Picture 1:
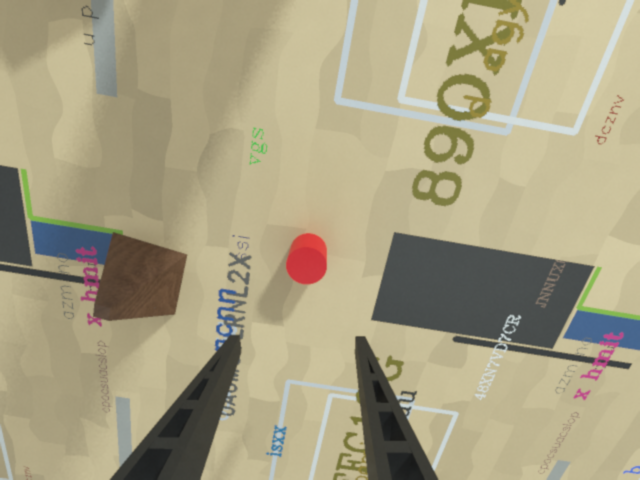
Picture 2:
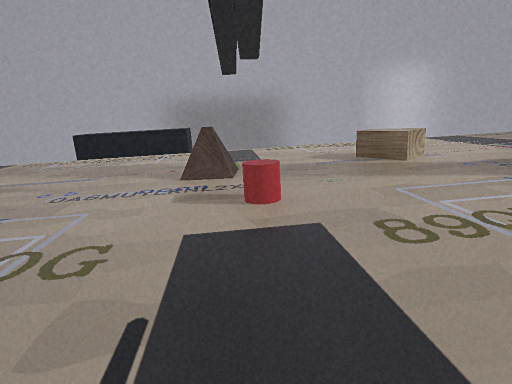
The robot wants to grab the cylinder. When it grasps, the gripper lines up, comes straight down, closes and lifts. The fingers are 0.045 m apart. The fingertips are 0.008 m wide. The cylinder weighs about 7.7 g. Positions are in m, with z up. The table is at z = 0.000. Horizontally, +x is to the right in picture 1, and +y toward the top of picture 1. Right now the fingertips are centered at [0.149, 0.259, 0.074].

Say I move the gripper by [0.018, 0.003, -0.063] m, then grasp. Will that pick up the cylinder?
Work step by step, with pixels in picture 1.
Open fingertips: [298, 268] and [377, 269]
Their height above the table: 0.011 m
Way in: a finger hits the cylinder at [297, 282].
Answer: No.

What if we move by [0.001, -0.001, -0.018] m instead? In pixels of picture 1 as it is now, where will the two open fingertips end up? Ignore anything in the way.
[253, 319] and [353, 320]

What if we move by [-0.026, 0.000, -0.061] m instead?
[221, 274] and [299, 275]

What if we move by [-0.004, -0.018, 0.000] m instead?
[236, 379] and [344, 381]

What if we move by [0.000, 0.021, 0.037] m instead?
[199, 368] and [369, 370]
